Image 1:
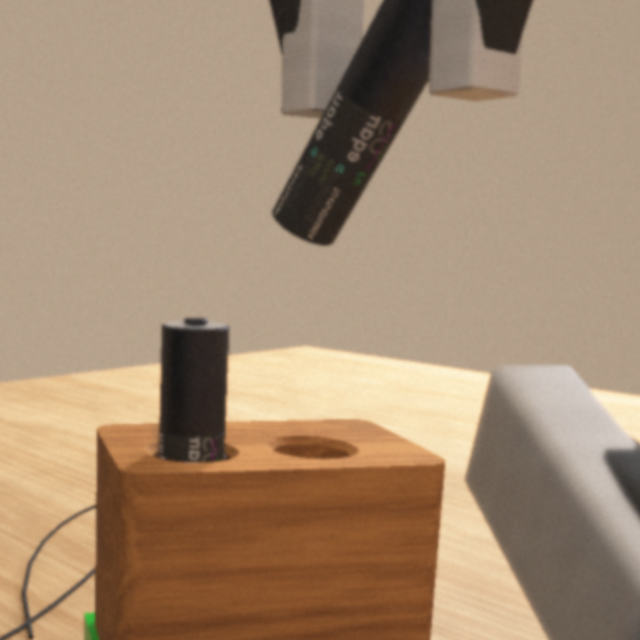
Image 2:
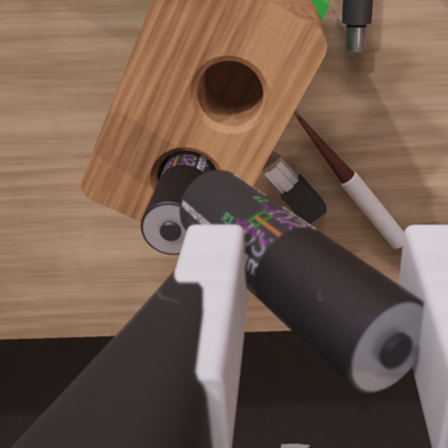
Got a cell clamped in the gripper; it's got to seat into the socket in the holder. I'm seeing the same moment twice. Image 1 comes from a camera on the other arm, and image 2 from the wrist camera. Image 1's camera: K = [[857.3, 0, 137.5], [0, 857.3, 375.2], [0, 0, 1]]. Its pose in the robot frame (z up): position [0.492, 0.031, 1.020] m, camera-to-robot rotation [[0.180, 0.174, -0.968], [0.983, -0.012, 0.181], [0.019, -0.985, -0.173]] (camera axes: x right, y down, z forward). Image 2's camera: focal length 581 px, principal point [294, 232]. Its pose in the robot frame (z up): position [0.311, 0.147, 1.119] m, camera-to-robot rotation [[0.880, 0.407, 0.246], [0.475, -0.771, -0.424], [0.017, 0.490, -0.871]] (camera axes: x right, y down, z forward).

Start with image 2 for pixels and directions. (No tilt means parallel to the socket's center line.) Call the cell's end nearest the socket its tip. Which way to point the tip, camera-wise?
Toward the camera.
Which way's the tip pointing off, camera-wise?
Away from the camera.
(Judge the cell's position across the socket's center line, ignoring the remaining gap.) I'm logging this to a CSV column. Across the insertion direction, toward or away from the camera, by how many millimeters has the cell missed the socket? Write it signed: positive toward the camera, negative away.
-7
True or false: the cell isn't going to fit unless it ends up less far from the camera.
True
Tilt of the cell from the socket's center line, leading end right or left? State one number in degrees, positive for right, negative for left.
-31
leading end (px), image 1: [302, 227]
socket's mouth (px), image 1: [311, 446]
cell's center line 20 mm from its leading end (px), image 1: [351, 139]
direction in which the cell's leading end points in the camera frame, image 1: [-0.36, 0.75, 0.55]
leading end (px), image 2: [213, 205]
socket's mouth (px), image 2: [229, 96]
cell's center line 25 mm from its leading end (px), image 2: [285, 262]
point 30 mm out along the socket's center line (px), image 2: [218, 136]
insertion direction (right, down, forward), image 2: [-0.02, -0.49, 0.87]
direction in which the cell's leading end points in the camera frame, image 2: [-0.55, -0.40, 0.73]
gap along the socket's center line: 48 mm
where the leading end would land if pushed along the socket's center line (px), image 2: [232, 123]
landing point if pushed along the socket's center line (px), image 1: [290, 452]
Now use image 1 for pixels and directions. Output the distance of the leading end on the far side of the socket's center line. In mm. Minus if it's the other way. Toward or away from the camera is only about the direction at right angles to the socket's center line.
-6
